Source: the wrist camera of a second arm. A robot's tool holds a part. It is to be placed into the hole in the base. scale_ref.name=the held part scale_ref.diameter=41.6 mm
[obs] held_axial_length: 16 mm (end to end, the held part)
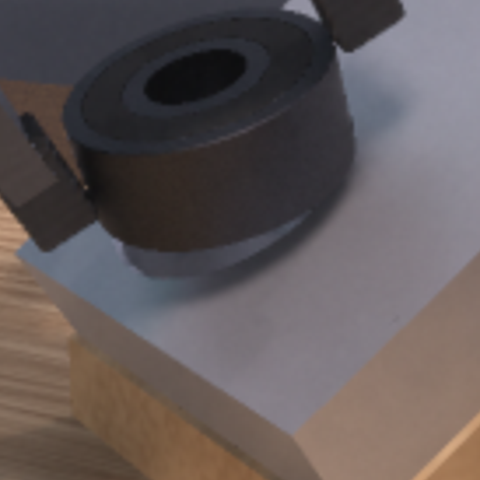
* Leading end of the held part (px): x=222, y=171
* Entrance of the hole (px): x=229, y=181
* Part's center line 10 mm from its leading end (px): x=206, y=114
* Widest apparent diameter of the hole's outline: 260 px
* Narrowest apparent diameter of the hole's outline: 132 px
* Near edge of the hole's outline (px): x=267, y=242
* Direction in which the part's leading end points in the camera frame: [0.27, 0.72, 0.64]
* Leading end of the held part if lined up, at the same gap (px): x=210, y=150
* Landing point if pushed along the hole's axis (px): x=242, y=203
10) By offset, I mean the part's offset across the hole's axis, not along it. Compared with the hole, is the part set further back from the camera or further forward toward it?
Further forward
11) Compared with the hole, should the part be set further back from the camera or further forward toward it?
Further back
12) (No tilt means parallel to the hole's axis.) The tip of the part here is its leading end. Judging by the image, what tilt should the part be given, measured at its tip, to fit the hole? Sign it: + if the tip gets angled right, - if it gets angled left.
14°
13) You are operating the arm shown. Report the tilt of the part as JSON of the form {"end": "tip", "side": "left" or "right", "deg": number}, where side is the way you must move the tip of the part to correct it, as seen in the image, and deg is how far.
{"end": "tip", "side": "right", "deg": 14}
